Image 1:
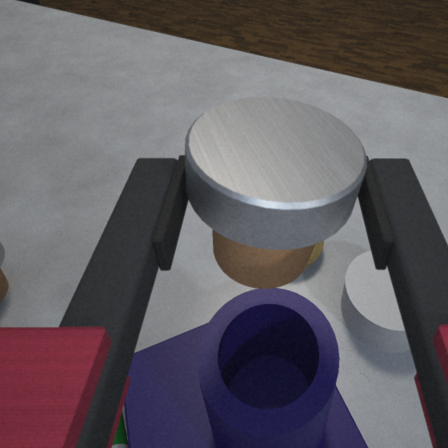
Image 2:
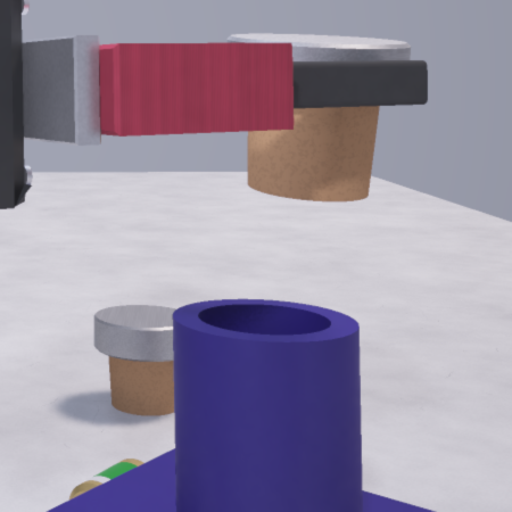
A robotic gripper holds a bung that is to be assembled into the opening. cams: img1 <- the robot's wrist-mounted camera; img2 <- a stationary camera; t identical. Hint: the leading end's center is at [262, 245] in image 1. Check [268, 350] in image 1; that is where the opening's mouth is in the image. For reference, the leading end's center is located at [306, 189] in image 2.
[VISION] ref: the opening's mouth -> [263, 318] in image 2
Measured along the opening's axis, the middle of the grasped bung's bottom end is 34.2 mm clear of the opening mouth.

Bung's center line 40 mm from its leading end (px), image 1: [277, 147]
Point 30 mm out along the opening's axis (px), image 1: [268, 301]
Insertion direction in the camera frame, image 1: [-0.01, 0.81, 0.59]
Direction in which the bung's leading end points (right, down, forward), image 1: [-0.13, 0.81, 0.58]
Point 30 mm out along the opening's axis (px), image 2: [261, 208]
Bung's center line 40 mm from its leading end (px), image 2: [315, 47]
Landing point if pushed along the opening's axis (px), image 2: [309, 310]
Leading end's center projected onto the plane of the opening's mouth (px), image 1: [263, 303]
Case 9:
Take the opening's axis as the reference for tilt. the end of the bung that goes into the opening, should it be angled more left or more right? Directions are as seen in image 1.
right
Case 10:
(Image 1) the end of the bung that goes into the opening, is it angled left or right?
left
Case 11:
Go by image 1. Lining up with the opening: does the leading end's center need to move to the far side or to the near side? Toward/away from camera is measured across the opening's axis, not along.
Near side
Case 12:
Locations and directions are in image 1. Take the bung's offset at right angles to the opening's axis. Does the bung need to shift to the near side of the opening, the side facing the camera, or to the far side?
near
